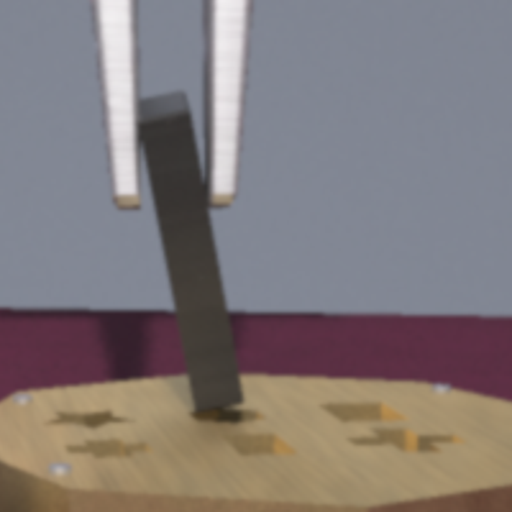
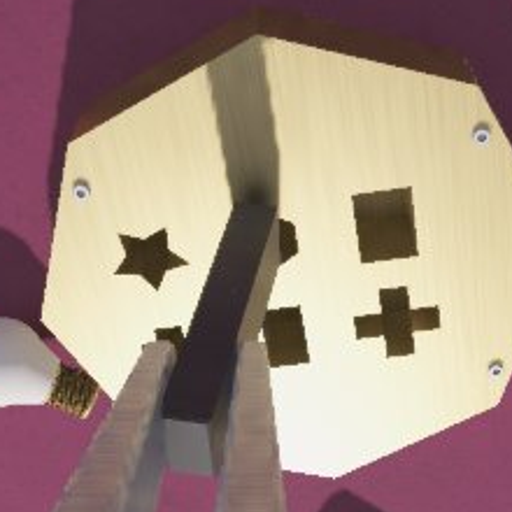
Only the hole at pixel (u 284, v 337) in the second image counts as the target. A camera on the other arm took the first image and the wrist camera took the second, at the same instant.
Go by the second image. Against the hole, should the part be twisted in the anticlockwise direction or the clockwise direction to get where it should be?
anticlockwise
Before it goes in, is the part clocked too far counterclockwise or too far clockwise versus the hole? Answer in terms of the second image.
clockwise
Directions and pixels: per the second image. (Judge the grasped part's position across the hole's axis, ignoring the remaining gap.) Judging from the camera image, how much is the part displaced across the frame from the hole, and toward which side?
6 mm toward the left
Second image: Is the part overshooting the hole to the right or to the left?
left
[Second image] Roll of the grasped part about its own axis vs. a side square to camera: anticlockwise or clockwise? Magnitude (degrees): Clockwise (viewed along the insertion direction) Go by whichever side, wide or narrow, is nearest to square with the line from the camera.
16° anticlockwise
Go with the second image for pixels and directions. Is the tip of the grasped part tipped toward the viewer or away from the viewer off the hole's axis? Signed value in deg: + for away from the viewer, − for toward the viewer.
-12
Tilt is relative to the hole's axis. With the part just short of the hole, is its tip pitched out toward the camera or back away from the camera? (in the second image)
Out toward the camera
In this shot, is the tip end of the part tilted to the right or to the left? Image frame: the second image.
It's tilted to the right.
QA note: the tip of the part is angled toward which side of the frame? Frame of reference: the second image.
Right
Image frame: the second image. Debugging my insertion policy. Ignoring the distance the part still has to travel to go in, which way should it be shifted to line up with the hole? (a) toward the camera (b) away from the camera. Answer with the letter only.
b
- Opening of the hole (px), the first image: (258, 444)
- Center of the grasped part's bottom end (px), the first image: (217, 393)
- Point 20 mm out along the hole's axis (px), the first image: (261, 334)
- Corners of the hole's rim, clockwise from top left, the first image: (220, 435), (274, 433), (298, 453), (241, 455)
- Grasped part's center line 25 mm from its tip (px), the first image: (194, 275)
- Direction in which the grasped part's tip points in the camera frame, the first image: [0.21, 0.87, 0.45]
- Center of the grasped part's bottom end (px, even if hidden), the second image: (258, 231)
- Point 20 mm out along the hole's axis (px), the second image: (285, 391)
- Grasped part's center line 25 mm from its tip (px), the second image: (232, 311)
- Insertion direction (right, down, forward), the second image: [-0.02, -0.48, 0.88]
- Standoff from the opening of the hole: 3 mm
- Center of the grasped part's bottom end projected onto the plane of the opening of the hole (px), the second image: (258, 223)
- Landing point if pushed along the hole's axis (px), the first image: (216, 410)
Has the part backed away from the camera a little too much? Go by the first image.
Yes
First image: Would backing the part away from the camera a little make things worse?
Yes
